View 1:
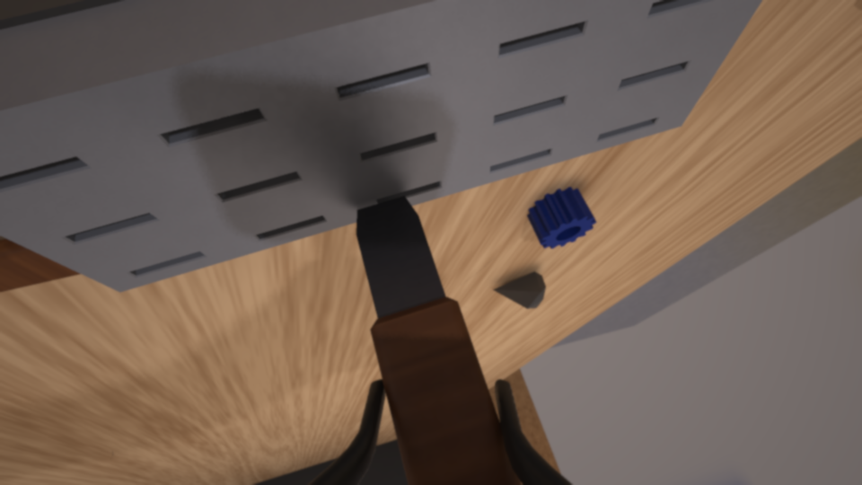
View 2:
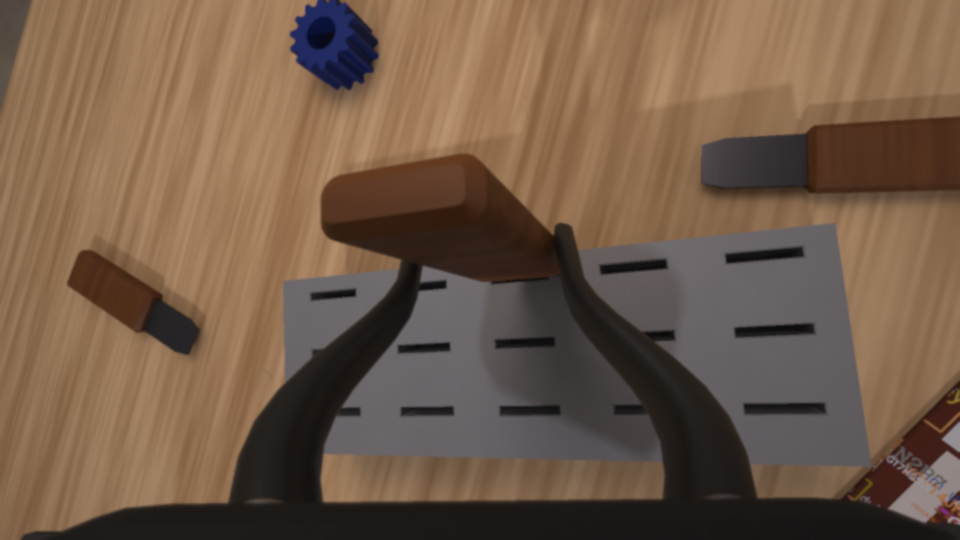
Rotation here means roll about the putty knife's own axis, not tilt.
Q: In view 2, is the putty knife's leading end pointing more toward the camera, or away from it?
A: Away
